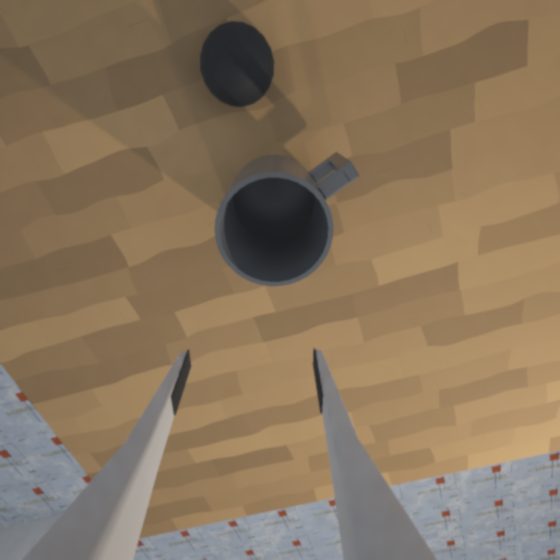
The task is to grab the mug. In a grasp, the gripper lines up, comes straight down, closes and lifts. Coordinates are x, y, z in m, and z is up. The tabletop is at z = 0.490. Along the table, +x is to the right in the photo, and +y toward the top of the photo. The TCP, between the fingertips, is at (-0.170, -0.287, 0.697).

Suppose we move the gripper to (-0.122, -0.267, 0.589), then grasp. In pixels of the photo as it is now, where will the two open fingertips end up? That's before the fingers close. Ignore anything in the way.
(291, 232) and (368, 232)

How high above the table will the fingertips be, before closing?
0.099 m

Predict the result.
The fingers miss it, and close on air.

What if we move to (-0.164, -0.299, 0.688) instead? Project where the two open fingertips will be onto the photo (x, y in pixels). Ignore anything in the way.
(208, 367) and (321, 365)

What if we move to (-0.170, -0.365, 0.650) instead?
(218, 412) and (300, 411)
